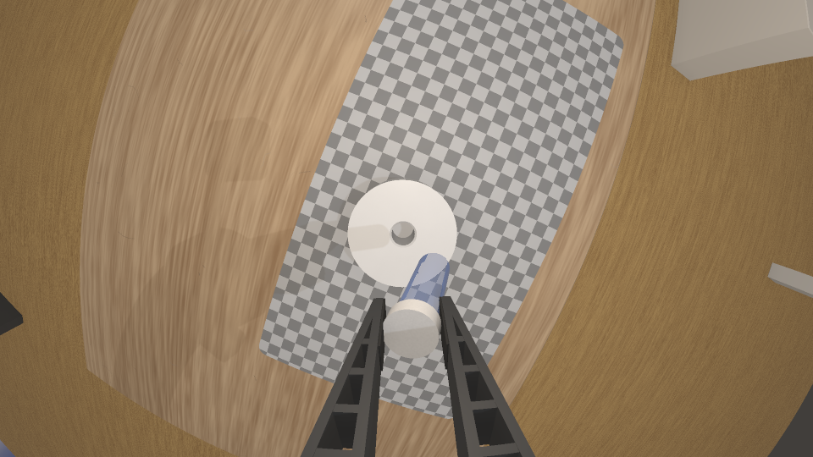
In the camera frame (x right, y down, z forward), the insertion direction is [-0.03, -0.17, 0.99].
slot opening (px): (403, 234)
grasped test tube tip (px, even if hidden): (433, 267)
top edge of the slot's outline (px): (403, 223)
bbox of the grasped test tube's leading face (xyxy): [419, 253, 448, 280]
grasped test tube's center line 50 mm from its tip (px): (418, 310)
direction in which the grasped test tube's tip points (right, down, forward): [0.19, -0.24, 0.95]

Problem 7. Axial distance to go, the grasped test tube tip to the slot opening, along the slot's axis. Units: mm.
Can't tell exactly when looking along the axis: about 76 to 104 mm. A look from the side would settle it.
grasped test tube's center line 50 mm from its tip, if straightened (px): (445, 303)

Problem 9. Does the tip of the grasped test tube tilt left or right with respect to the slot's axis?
right

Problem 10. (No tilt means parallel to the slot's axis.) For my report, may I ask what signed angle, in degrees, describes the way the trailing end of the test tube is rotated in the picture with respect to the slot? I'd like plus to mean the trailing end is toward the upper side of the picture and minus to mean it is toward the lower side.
-4°

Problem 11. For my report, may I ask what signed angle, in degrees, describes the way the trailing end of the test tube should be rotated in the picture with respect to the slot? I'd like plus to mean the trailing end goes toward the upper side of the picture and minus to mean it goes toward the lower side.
+4°
